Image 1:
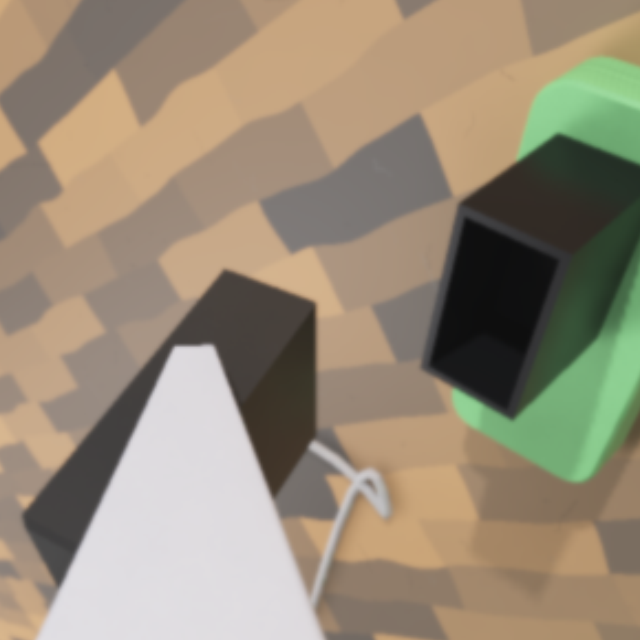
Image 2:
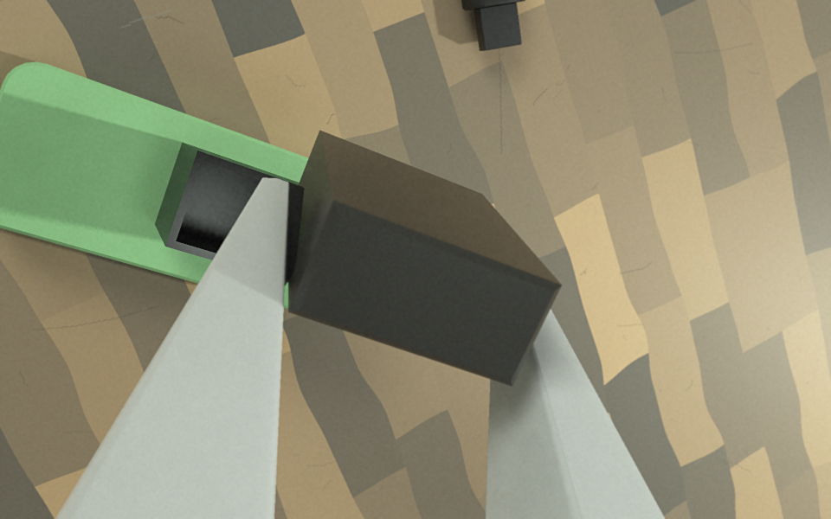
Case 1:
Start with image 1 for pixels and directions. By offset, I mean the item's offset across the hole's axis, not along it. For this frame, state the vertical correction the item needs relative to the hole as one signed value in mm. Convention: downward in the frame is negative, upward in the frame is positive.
-17.3 mm
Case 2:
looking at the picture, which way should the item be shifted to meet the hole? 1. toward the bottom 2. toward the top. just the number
1
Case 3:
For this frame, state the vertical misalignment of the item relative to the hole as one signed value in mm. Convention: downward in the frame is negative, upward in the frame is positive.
+17.3 mm
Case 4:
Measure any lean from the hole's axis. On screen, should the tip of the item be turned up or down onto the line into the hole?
down
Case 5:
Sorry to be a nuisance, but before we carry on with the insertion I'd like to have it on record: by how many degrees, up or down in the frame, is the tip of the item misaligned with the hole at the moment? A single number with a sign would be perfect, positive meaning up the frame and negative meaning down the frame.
+14°
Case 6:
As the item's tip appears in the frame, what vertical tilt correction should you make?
Tip tilted down
